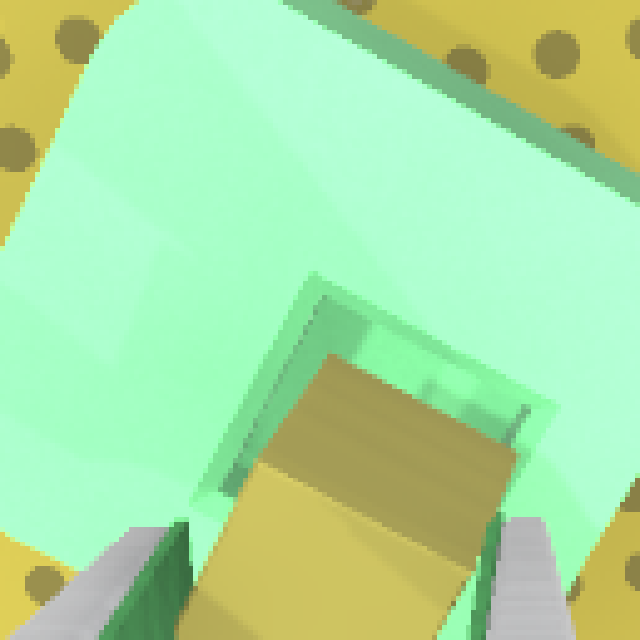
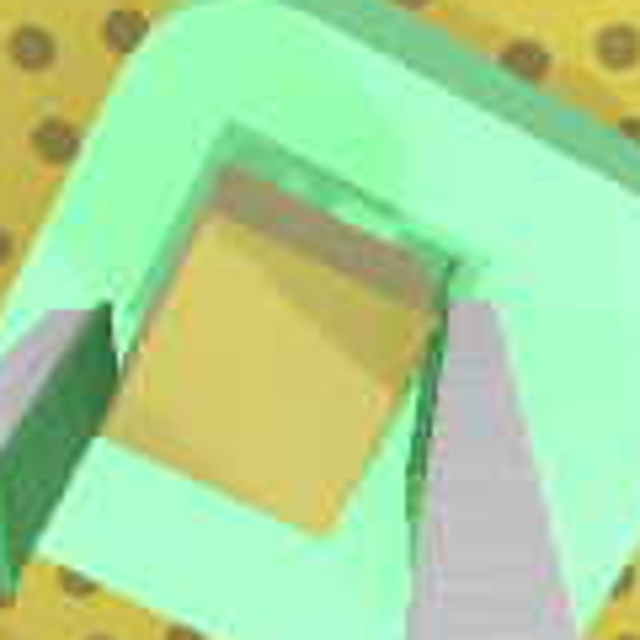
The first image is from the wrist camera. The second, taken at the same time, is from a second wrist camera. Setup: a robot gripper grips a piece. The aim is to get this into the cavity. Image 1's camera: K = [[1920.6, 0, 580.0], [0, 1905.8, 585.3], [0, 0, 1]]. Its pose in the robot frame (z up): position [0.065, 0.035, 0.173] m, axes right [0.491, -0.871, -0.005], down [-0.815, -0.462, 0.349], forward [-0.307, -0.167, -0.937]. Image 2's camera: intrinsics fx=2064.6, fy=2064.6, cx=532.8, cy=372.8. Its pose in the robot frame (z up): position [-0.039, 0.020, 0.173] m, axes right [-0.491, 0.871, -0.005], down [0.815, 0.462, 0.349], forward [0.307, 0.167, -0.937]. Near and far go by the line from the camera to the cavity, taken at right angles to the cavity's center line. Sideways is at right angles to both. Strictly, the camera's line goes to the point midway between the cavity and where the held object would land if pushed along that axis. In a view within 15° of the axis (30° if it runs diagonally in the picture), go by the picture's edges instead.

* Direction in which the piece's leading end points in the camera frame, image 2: [-0.11, -0.24, 0.96]
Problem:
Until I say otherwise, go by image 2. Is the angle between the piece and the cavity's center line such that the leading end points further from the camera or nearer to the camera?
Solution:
Further
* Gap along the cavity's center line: 3.3 mm
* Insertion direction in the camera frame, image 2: [0.01, -0.35, 0.94]
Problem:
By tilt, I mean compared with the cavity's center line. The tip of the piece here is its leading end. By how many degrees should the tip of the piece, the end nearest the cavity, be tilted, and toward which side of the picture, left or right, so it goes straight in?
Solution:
4° to the right
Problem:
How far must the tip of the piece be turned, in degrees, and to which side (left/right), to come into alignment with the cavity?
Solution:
4 degrees, right
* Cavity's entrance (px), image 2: (293, 311)
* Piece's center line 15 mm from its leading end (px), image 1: (340, 563)
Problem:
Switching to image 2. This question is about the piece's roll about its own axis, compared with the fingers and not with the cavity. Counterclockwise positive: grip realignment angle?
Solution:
+29°
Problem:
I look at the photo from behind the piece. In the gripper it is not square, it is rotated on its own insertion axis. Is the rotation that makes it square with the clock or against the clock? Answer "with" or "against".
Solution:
against
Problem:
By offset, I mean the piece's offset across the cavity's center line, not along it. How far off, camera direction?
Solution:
1.0 mm too close to the camera.
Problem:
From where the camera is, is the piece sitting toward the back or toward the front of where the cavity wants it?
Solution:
front
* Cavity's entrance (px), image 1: (372, 456)
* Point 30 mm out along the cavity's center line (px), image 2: (241, 459)
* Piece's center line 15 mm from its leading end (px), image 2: (270, 352)
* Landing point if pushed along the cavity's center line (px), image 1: (385, 473)
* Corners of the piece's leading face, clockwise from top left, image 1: (331, 351), (520, 451), (429, 610), (248, 517)
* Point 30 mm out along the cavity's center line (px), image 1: (325, 579)
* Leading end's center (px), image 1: (381, 484)
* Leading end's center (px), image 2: (273, 307)
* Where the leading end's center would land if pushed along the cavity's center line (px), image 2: (278, 293)
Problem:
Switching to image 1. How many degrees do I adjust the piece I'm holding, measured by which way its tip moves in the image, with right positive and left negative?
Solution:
-4°
